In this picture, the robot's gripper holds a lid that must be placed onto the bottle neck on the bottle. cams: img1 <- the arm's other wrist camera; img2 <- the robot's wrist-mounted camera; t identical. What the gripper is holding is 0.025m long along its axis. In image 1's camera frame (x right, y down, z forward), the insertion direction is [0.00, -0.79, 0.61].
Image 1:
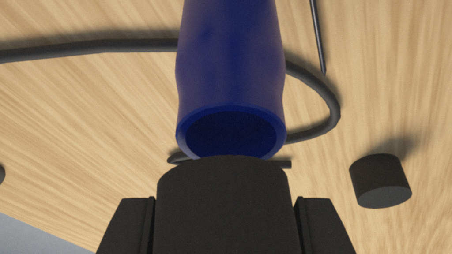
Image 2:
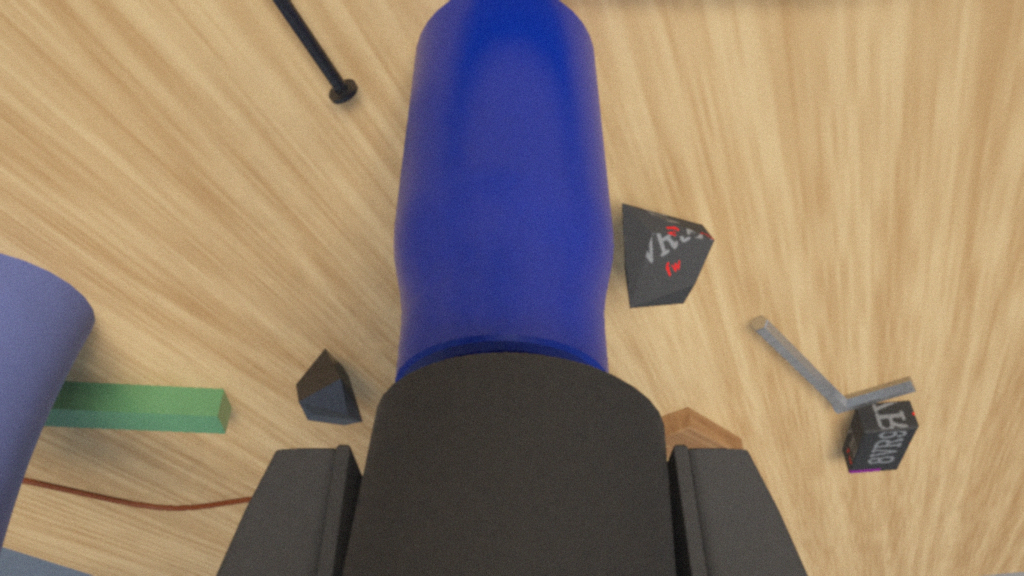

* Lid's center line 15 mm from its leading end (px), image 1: (226, 243)
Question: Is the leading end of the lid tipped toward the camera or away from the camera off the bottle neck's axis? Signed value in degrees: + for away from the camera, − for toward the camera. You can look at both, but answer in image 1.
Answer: -4
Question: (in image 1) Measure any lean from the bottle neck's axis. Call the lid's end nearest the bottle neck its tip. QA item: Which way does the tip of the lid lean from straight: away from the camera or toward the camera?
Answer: The tip leans 4° toward the camera.
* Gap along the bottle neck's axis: 9.4 mm
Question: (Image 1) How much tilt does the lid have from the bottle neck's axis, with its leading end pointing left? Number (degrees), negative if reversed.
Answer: 4
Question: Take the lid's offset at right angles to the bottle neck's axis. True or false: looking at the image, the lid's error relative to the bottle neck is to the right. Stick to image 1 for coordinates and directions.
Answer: False
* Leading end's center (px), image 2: (519, 432)
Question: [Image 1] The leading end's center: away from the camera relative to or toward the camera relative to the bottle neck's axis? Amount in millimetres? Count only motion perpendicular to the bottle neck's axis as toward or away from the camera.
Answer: Away, 8.2 mm
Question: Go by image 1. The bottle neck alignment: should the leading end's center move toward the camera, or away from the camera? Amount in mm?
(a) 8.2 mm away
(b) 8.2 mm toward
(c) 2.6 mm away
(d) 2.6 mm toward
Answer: b
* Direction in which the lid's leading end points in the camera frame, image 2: [0.06, -0.77, 0.63]
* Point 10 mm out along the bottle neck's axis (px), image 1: (231, 173)
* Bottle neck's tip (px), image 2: (502, 395)
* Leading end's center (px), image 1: (222, 186)
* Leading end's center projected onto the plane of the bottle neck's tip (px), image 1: (222, 157)
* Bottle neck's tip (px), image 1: (230, 140)
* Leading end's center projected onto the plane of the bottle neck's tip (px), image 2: (518, 365)
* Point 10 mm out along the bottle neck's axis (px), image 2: (501, 463)
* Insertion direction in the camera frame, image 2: [0.00, -0.81, 0.59]
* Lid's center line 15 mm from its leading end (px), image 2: (511, 555)
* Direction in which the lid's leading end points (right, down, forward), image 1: [-0.06, -0.82, 0.56]
